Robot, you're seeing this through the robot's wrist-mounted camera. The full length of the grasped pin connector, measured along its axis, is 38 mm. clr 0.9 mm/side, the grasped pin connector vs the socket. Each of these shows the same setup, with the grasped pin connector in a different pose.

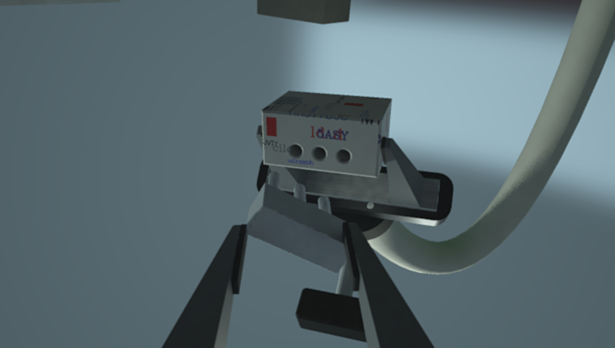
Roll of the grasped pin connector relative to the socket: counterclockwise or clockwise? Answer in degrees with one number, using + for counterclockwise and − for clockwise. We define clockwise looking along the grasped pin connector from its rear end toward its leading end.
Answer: -30

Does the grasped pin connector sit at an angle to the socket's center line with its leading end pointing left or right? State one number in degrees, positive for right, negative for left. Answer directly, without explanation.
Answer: -18

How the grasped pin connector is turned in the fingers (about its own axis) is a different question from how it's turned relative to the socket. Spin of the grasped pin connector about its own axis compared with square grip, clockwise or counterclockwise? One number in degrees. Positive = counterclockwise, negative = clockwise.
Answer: -30

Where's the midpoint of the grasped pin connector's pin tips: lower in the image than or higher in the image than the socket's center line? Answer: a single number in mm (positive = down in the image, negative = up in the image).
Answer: 4.2

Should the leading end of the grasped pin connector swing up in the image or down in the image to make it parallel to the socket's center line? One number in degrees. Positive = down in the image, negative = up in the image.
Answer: 3
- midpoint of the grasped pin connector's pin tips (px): [299, 188]
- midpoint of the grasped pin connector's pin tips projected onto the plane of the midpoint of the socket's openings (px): [318, 161]
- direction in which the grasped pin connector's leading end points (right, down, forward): [-0.04, -0.45, 0.89]

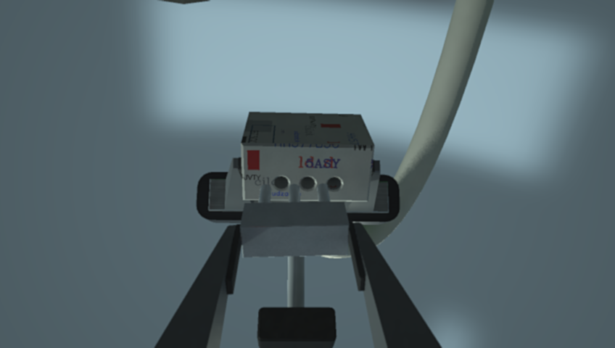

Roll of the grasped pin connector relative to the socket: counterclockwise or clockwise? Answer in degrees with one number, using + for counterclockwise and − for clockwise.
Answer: 2

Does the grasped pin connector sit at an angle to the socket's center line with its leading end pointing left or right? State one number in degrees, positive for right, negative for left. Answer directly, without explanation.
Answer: 0

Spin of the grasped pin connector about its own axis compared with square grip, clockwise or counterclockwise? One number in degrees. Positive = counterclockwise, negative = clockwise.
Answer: 0

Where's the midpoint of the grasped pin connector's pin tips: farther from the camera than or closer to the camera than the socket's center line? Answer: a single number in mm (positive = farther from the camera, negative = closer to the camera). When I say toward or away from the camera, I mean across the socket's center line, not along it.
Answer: -4.0

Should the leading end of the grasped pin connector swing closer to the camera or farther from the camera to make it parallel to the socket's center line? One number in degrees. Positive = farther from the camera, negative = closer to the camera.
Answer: 0
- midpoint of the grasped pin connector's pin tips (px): [294, 188]
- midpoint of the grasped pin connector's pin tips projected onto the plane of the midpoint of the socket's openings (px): [294, 176]
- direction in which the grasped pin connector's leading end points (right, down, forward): [-0.04, -0.45, 0.89]

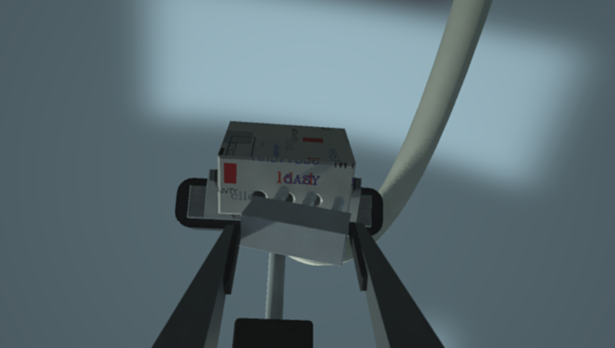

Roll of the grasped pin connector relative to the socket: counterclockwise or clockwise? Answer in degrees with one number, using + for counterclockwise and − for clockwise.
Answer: -1

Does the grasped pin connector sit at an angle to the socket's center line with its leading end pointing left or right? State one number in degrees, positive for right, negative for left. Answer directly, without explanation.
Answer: 13

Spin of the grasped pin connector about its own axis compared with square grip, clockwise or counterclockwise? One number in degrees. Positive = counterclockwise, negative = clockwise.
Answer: -6

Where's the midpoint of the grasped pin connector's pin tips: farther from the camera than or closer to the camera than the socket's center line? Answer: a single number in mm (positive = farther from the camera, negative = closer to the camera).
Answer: -3.8

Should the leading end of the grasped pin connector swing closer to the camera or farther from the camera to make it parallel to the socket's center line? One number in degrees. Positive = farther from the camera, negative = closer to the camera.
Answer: -6
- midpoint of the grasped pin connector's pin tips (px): [311, 196]
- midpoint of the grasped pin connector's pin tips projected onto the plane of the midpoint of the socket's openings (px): [310, 191]
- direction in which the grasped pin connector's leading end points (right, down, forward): [0.19, -0.35, 0.92]

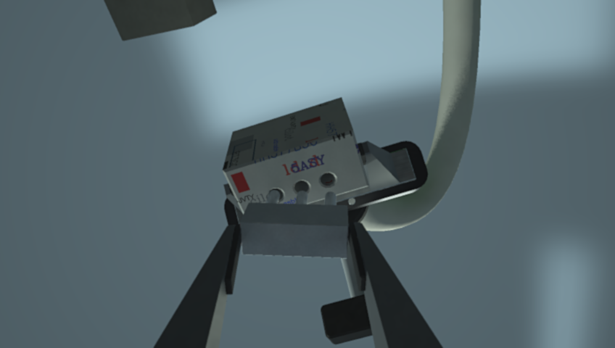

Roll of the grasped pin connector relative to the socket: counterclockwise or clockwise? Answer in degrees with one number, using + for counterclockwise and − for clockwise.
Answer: -18

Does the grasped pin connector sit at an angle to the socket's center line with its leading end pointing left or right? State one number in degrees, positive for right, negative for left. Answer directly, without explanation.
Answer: 6

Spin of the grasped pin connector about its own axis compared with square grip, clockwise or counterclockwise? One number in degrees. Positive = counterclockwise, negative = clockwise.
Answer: 0

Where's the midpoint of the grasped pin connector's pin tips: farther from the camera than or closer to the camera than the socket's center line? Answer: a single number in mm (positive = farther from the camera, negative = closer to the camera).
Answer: 0.2

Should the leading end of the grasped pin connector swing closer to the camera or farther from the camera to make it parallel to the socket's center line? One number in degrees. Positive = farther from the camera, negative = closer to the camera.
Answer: -8
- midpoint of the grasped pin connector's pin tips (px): [302, 195]
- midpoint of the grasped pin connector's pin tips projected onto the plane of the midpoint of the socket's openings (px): [301, 188]
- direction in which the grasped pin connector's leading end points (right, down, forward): [0.07, -0.36, 0.93]

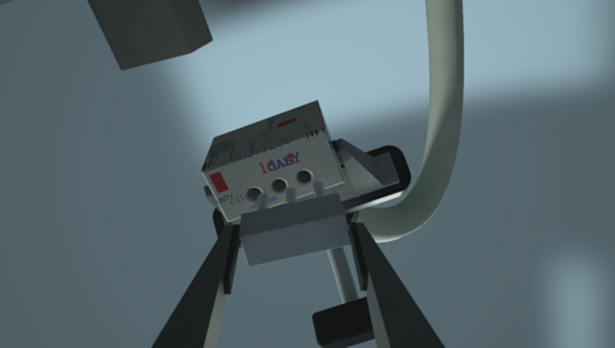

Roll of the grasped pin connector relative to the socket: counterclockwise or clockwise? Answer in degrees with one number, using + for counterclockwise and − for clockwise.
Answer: -8

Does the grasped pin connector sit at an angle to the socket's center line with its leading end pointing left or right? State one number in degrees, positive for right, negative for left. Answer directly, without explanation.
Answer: -2

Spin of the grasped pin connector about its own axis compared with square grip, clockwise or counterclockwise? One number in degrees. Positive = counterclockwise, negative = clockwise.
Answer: 11

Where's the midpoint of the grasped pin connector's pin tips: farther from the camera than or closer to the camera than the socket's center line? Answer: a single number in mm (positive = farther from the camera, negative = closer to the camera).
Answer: -2.7

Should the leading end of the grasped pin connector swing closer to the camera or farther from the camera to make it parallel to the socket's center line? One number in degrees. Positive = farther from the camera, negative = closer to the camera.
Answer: -1
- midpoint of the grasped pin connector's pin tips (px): [290, 191]
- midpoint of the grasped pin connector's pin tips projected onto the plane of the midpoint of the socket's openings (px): [289, 180]
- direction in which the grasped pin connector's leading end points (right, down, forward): [-0.08, -0.41, 0.91]

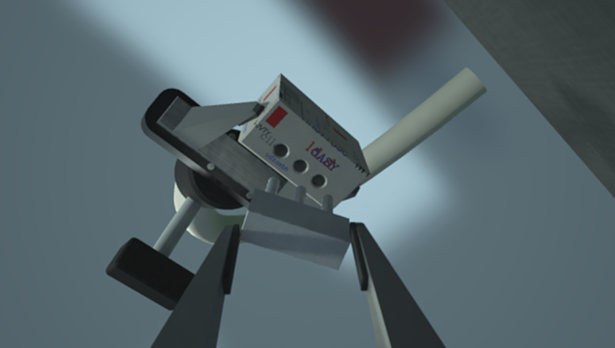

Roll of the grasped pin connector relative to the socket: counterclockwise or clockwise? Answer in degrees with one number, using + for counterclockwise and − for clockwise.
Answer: 24

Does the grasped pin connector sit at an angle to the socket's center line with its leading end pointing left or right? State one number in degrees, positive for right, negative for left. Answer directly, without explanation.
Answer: 5

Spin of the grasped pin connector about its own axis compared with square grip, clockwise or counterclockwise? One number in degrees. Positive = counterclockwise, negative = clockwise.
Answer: -19

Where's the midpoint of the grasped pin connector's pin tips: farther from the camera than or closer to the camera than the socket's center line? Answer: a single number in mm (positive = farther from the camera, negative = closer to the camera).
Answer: 0.3

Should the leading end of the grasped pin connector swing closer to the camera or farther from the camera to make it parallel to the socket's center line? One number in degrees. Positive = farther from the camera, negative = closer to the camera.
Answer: -2
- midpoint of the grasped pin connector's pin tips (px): [301, 190]
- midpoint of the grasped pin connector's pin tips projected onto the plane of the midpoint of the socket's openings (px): [299, 167]
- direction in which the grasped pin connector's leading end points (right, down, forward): [0.05, -0.43, 0.90]

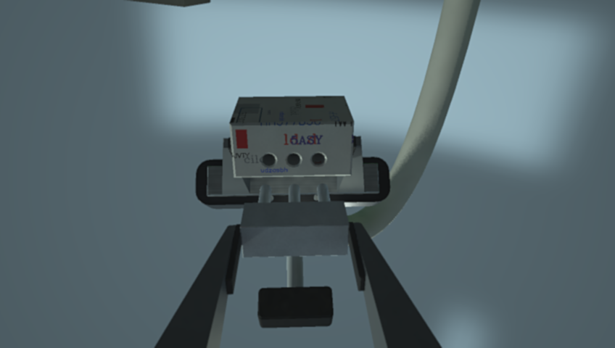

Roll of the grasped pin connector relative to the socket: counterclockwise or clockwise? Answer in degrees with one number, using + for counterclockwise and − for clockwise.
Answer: 0

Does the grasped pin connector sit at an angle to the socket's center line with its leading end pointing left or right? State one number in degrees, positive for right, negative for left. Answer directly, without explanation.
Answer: 0

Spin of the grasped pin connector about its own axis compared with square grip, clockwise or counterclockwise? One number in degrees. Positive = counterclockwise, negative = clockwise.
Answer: 0

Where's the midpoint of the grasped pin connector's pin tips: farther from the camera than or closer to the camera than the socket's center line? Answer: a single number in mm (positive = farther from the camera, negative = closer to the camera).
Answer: 0.0

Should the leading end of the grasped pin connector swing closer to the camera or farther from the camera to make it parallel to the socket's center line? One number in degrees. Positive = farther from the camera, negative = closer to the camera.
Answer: 0
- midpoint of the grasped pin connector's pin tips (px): [294, 188]
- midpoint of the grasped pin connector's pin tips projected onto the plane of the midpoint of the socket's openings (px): [293, 159]
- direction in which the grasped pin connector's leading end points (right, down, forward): [-0.04, -0.45, 0.89]

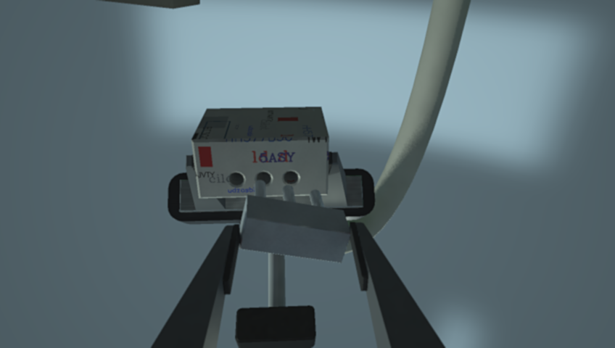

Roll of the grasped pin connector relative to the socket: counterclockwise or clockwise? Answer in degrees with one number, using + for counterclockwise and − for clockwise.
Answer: -14

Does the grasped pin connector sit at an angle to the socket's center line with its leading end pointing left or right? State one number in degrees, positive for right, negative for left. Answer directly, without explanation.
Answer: -4

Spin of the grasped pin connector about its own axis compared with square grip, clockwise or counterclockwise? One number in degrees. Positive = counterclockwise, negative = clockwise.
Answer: -14

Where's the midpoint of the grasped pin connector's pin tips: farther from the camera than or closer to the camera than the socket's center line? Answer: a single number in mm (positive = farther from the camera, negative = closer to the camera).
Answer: 0.1

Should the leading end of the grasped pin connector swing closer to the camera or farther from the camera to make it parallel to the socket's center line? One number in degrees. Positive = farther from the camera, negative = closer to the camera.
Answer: -1
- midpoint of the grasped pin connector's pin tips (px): [287, 189]
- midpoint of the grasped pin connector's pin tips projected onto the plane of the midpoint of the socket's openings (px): [287, 179]
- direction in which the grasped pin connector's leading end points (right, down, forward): [-0.11, -0.44, 0.89]
